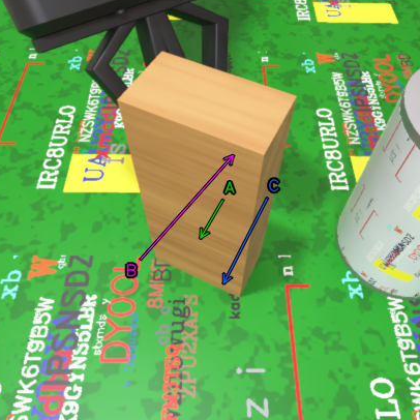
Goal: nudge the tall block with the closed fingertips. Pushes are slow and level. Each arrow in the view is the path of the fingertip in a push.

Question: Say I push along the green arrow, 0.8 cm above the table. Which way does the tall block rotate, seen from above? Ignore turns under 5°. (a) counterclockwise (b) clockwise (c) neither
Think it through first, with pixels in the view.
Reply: The push goes from (222, 200) to (200, 237).
In the view, it goes mostly down.
The center of mass is at (208, 198). Projected to the push's height, it's at (208, 250).
The push's line passes left of the center of mass.
Pushing down, left of the center of mass, turns it counterclockwise.
Answer: a
